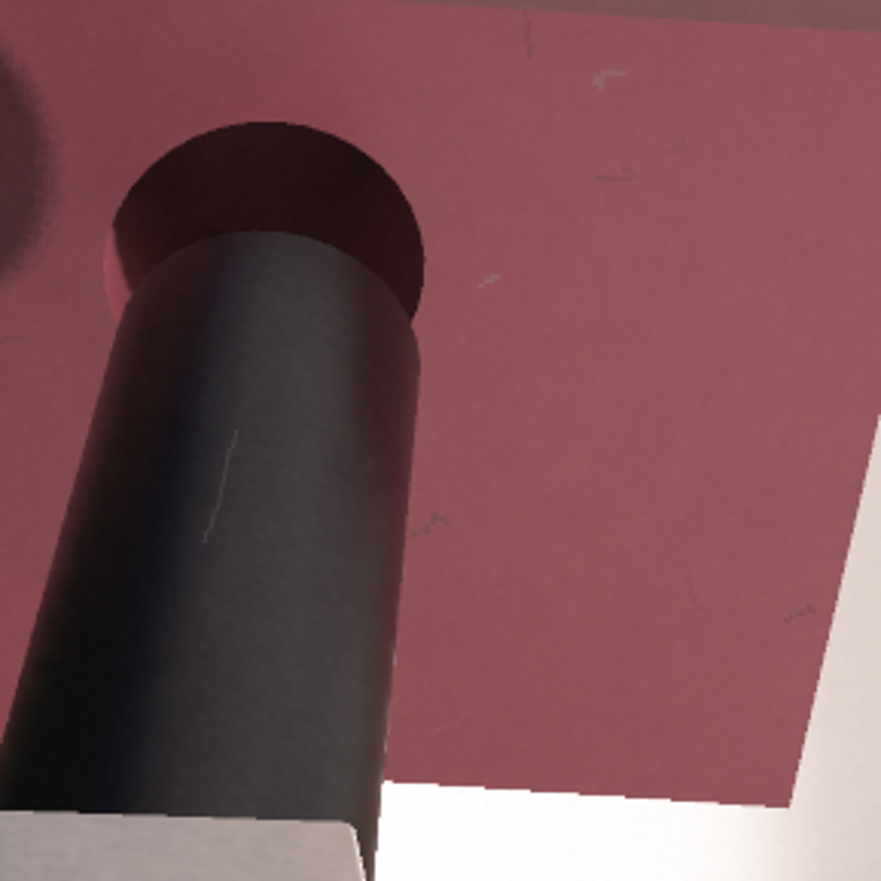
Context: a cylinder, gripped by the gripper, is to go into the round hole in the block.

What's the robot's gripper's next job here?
Tilt the cylinder's back end 7 degrees right and 5 degrees closer to the camera, pivoting on its tip. Then push it straight in.
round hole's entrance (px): [263, 271]
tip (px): [266, 365]
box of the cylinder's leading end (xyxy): [115, 230, 420, 490]
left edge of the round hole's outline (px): [104, 279]
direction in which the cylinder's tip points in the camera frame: [0.14, -0.56, 0.81]
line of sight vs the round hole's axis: 25 degrees
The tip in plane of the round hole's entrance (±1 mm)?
no
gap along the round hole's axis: 13 mm
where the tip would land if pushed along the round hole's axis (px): [262, 271]
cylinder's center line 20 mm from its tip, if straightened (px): [273, 541]
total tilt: 9 degrees
